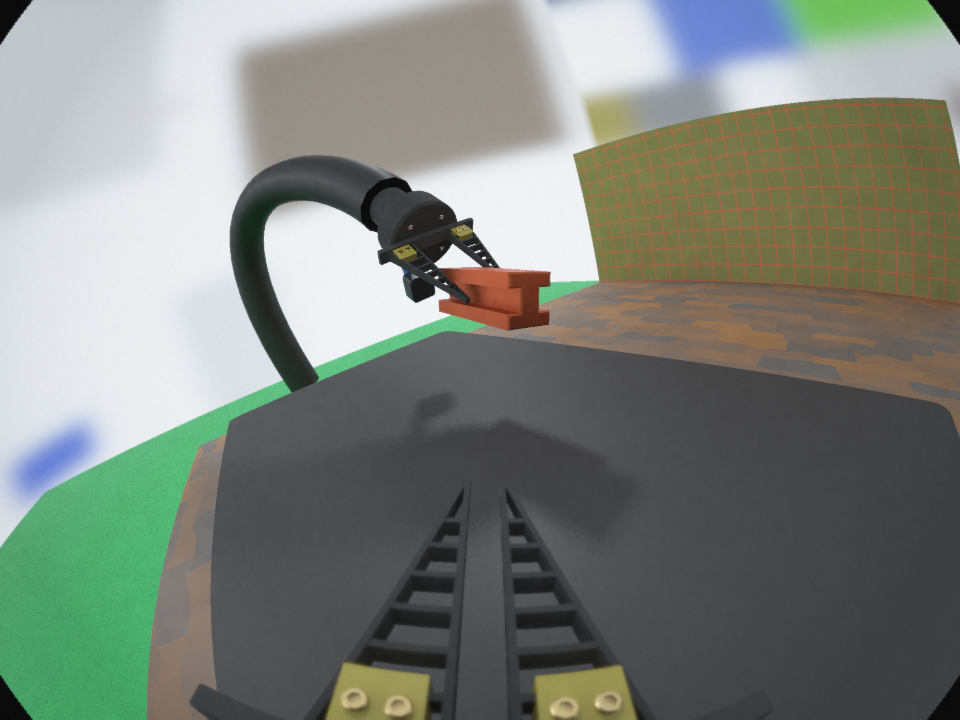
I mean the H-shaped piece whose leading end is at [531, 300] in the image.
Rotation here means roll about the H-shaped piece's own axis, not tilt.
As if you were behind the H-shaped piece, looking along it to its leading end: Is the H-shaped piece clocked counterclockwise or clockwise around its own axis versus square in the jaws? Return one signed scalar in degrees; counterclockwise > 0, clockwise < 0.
18
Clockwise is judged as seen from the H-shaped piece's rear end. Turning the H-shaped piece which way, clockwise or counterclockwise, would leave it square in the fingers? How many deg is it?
Clockwise, 18°
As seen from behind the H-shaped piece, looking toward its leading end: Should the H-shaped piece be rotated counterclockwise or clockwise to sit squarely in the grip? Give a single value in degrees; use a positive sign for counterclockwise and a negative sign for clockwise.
-18
